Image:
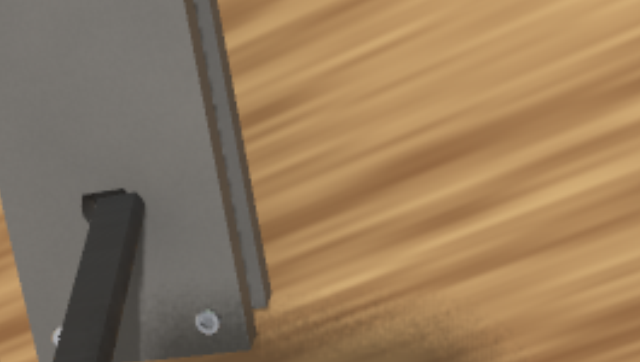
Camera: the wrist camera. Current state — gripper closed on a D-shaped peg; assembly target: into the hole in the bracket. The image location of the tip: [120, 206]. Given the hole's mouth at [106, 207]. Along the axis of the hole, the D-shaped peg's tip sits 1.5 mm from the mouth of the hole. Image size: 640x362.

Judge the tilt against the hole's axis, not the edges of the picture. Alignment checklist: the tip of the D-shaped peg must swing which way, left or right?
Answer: right
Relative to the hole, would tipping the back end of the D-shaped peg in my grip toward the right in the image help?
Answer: No
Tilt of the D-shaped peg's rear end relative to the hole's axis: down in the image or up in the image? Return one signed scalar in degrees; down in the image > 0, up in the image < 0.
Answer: 20
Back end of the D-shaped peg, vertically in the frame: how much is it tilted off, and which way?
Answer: 20°, down
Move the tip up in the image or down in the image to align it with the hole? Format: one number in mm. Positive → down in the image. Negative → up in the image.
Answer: 1
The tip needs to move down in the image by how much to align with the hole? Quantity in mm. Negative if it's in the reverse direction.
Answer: 1
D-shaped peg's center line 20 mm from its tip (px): [99, 291]
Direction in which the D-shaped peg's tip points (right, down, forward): [0.17, -0.60, 0.78]
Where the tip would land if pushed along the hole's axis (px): [122, 204]
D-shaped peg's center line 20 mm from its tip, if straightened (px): [86, 245]
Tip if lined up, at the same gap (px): [103, 209]
